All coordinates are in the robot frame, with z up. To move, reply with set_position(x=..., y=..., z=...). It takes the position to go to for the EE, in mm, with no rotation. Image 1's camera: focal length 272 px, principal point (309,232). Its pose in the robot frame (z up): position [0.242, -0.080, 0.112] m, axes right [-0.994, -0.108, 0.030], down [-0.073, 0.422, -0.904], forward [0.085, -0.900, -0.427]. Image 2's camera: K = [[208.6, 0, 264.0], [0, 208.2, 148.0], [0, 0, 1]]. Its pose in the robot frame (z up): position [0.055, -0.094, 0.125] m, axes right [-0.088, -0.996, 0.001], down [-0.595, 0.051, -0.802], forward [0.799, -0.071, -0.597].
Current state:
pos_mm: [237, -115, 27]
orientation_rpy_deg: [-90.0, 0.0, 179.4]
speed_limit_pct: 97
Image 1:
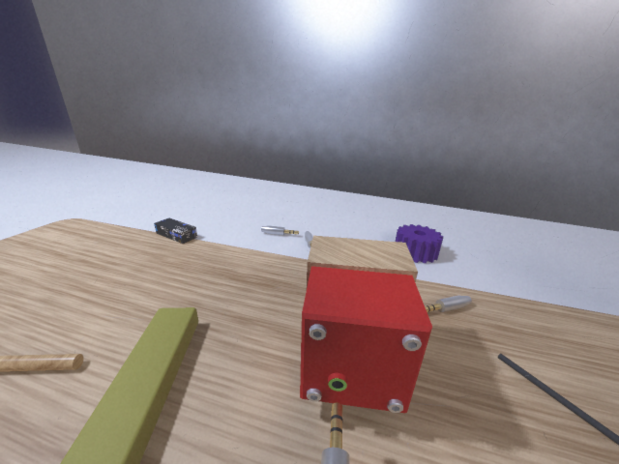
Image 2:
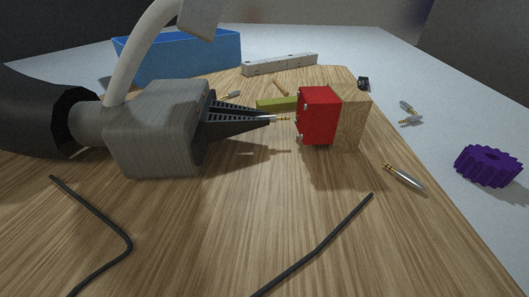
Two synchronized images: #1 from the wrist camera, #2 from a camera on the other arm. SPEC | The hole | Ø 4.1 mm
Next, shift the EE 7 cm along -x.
set_position(x=167, y=-115, z=27)
